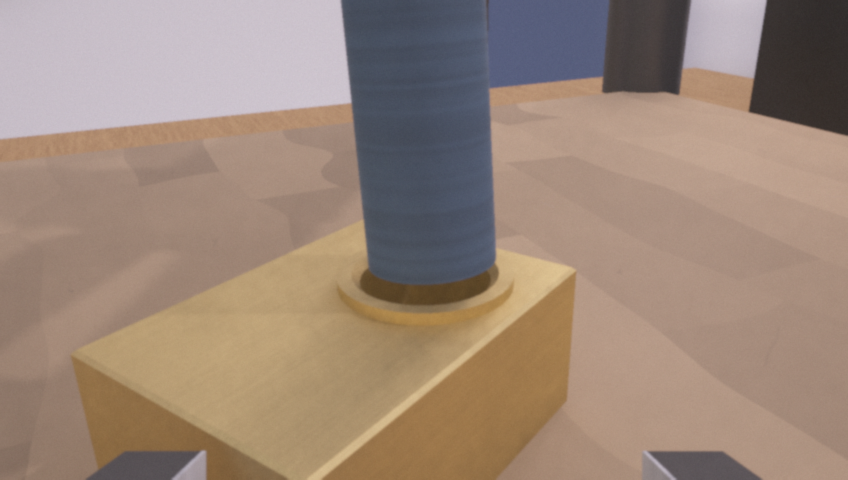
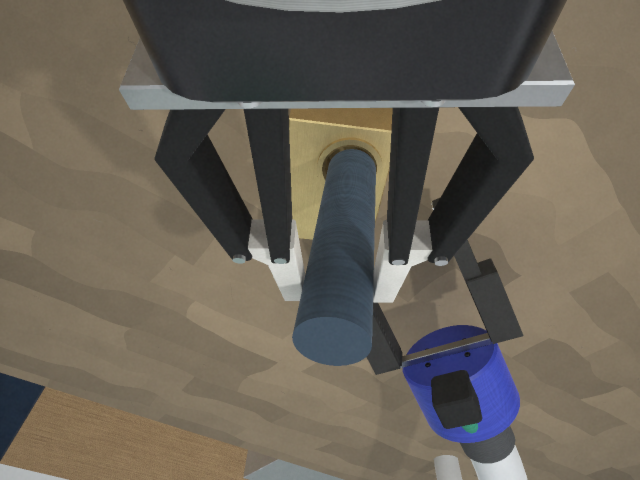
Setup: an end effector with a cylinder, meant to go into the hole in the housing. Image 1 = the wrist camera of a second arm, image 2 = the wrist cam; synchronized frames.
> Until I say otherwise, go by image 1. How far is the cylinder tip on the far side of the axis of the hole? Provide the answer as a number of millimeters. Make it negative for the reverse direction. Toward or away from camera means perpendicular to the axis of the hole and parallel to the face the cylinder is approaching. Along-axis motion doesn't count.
0.1
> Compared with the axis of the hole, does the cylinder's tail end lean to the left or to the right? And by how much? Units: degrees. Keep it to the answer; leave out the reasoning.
3.2 degrees left
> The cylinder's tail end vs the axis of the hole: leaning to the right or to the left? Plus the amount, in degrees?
3.2 degrees left
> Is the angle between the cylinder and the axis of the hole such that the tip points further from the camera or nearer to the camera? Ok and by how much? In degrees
3.6 degrees nearer
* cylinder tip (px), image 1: (432, 259)
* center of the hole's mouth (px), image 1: (425, 271)
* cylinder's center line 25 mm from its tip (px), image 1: (424, 160)
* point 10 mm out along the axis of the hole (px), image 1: (424, 233)
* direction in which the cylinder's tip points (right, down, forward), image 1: [0.07, 0.94, 0.32]
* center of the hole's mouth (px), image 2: (349, 169)
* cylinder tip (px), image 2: (351, 171)
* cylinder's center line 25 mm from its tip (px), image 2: (349, 191)
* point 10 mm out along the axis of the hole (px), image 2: (349, 177)
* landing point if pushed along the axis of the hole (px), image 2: (351, 168)
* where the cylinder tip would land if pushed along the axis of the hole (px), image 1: (432, 270)
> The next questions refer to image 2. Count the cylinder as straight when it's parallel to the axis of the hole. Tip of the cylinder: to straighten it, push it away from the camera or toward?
Toward
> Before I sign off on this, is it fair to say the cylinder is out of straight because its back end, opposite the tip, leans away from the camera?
No
